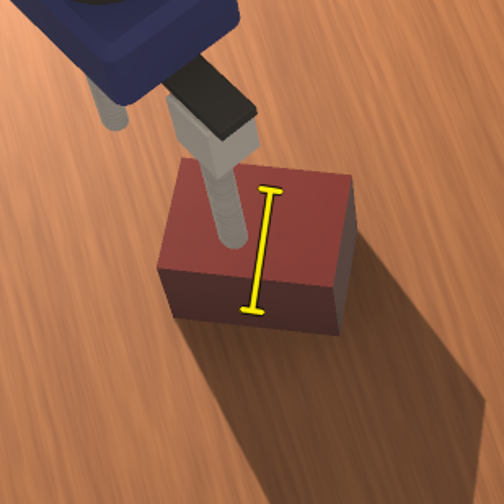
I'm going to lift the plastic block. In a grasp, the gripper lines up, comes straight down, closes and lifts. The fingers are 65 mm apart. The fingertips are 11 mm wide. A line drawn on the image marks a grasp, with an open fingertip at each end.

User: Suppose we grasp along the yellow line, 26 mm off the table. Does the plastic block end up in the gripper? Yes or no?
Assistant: Yes
